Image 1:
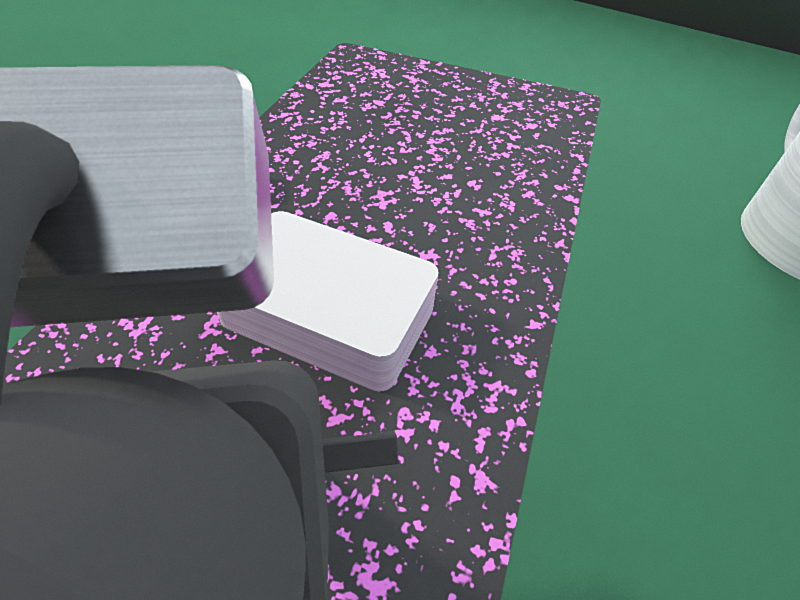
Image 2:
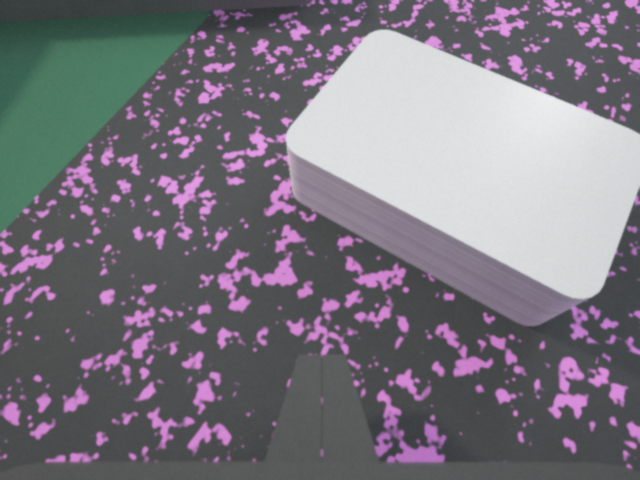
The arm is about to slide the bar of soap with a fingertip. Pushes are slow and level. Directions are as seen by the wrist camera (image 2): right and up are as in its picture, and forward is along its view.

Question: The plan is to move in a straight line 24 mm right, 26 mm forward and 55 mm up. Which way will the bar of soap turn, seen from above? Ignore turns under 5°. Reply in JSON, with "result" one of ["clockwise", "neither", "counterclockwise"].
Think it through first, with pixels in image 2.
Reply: The push goes from [321, 377] to [395, 176].
In image 2, it goes mostly up.
The center of mass is at [452, 169].
The push's line passes left of the center of mass.
Pushing up, left of the center of mass, turns it clockwise.
Answer: {"result": "clockwise"}

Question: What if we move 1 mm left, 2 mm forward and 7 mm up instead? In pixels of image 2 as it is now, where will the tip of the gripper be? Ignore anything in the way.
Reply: [316, 348]

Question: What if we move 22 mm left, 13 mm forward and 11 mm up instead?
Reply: [244, 324]

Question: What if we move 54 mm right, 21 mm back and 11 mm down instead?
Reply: [584, 464]
